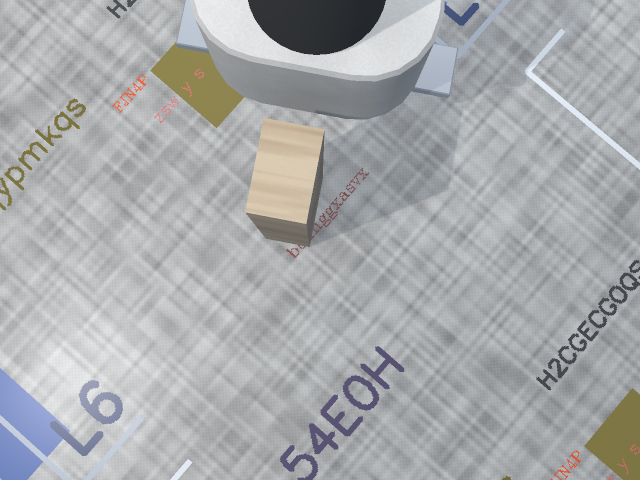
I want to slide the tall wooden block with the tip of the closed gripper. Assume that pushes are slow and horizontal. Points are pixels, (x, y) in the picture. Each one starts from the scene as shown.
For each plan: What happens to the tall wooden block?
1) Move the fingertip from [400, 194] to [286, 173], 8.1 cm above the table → It starts to tip over.
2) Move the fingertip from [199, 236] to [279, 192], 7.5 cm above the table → It starts to tip over.
